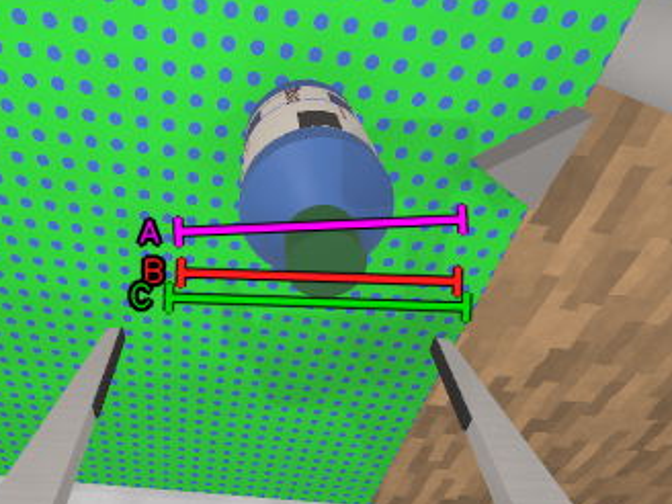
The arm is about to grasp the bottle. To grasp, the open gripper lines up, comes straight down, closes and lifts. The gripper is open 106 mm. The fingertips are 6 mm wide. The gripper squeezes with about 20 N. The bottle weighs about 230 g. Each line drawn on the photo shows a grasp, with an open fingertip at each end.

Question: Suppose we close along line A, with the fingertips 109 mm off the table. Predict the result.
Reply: It's held firmly, and lifts cleanly.
